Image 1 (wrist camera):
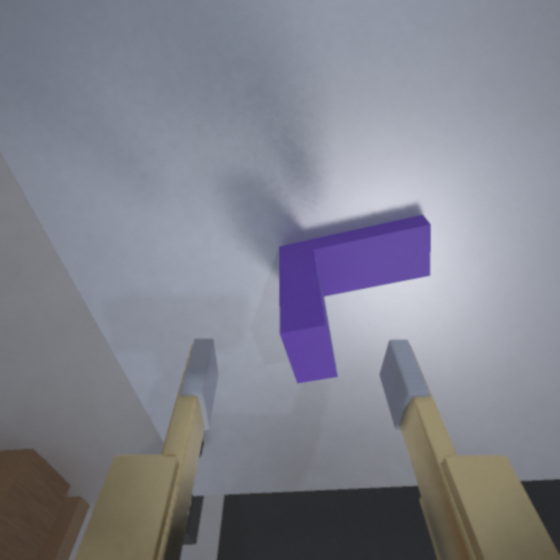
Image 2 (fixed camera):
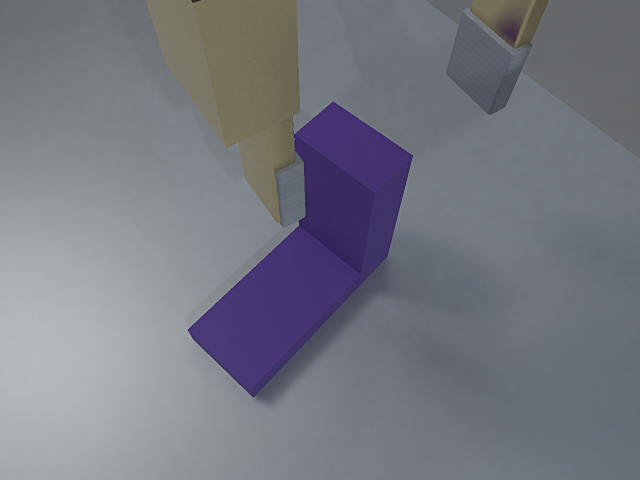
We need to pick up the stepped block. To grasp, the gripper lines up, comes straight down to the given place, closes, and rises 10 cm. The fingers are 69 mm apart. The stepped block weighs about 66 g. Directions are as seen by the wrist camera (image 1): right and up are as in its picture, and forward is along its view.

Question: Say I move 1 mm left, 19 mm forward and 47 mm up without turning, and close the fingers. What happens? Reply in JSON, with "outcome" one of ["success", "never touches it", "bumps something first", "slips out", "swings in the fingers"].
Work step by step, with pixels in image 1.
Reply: Open fingertips: (222, 246) and (370, 248)
Their height above the table: 35 mm
Way in: clear.
Between the pads: nothing. They close 5 mm to the side of it.
Answer: {"outcome": "never touches it"}
